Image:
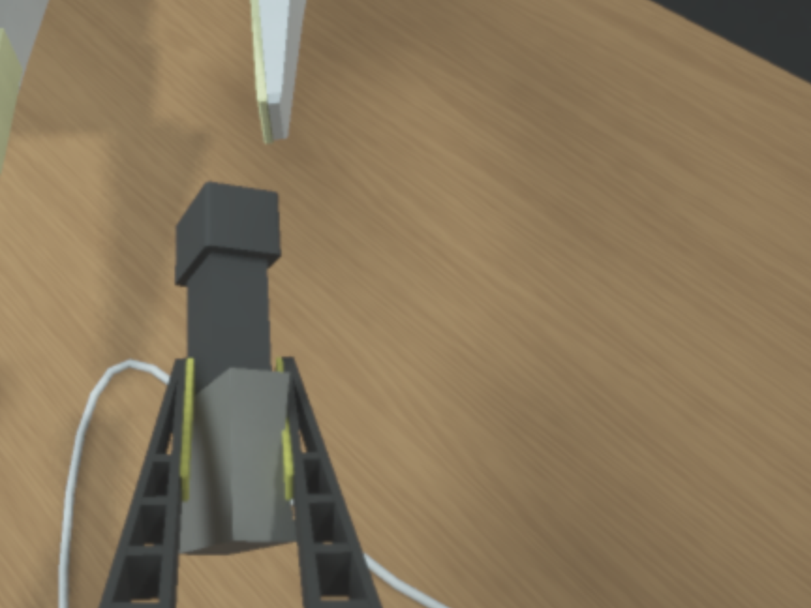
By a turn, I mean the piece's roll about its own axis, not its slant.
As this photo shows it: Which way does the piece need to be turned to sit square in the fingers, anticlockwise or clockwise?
Anticlockwise
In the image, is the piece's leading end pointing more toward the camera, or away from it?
Away
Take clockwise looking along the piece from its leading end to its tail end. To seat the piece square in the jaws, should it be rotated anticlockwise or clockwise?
Clockwise
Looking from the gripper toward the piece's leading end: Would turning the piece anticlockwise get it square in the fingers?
Yes
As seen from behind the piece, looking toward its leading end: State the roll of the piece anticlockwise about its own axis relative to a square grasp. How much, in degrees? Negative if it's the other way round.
-20
